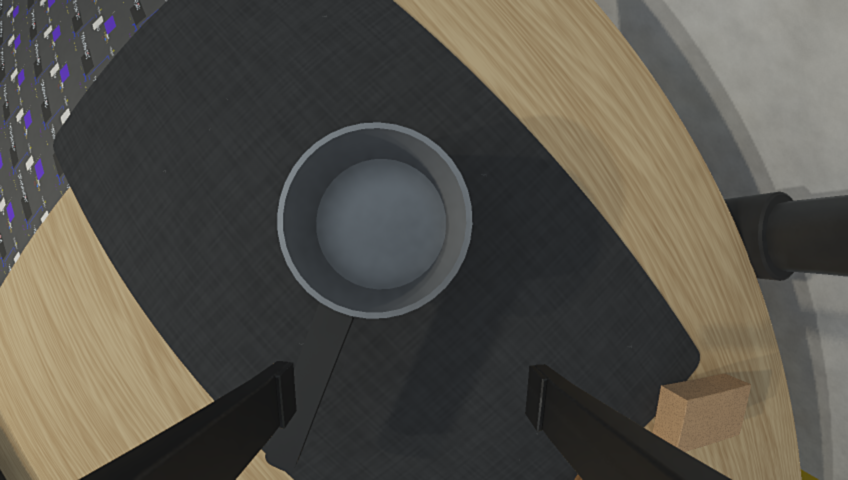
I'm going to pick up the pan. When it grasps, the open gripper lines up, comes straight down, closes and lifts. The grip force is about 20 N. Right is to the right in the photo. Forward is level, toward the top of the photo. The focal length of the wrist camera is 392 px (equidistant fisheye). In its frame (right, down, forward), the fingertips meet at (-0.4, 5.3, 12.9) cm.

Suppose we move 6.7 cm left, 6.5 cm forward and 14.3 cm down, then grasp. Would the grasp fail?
No

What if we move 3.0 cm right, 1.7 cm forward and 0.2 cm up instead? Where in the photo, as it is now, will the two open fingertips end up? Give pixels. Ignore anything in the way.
(376, 347) and (607, 341)

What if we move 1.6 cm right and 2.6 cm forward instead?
(336, 319) and (573, 319)

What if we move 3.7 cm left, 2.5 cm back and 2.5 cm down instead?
(238, 411) and (422, 425)

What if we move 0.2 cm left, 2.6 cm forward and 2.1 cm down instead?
(303, 306) and (511, 310)

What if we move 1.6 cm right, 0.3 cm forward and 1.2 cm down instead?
(343, 372) and (556, 369)

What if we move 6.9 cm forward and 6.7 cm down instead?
(330, 208) and (492, 211)

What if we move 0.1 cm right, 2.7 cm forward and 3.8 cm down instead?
(319, 298) and (508, 301)

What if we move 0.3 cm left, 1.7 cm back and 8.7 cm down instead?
(335, 361) and (479, 364)
